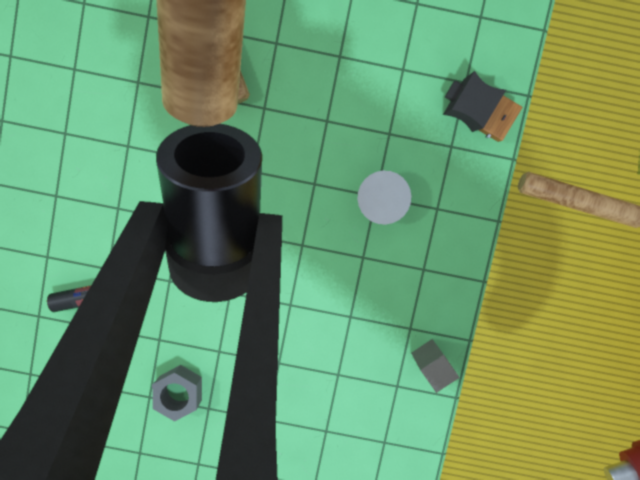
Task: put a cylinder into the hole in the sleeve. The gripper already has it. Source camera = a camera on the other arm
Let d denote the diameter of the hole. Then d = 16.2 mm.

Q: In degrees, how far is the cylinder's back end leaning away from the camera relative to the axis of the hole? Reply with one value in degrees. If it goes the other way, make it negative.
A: -3
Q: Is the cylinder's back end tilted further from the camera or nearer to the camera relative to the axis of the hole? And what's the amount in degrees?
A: 3° nearer
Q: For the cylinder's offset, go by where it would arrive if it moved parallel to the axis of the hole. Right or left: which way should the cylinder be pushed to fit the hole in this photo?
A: It should be pushed to the right.
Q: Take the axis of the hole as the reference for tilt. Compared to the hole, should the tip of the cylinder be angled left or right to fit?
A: Right.
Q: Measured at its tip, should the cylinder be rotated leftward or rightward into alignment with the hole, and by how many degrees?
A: Rightward, 4°
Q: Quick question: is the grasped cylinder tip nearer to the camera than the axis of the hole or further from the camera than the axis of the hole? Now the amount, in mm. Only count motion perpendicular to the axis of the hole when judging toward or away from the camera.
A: 3 mm further
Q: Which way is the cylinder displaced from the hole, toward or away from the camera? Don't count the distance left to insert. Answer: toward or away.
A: away
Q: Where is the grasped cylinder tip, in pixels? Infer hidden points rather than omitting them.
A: [200, 108]
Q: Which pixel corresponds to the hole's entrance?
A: [210, 153]
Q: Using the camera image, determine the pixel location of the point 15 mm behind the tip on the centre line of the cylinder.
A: [201, 47]
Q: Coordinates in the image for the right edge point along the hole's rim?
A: [244, 152]
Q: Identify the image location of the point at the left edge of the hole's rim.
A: [174, 154]
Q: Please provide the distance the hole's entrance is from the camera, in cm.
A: 12.2 cm
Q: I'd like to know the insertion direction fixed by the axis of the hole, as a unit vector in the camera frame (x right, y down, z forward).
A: [-0.12, 0.65, 0.75]
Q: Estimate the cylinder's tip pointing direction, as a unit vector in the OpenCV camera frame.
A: [-0.19, 0.61, 0.77]
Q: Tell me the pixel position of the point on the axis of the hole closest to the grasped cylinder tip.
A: [207, 117]
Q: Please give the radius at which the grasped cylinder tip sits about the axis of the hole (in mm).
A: 4
